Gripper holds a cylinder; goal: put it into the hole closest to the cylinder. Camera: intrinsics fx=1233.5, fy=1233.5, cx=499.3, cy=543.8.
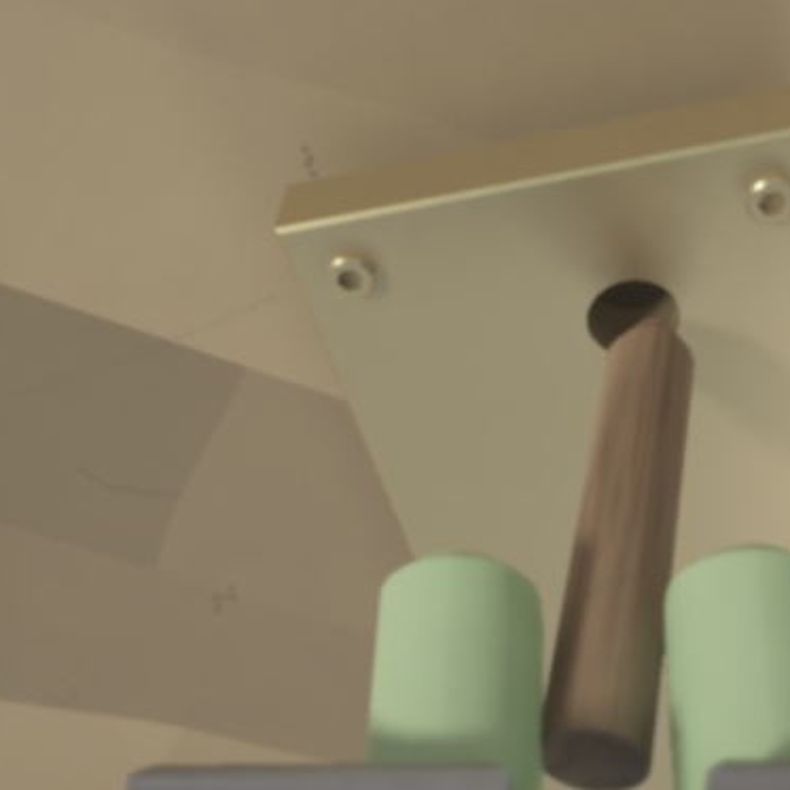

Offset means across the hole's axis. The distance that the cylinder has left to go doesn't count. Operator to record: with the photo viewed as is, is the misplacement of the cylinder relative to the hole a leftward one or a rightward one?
Rightward
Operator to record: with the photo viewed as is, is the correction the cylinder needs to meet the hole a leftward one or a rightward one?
Leftward
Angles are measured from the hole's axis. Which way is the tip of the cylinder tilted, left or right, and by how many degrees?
Right, 8 degrees
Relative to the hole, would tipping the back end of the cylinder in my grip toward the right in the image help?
Yes
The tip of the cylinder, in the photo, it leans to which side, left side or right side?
right
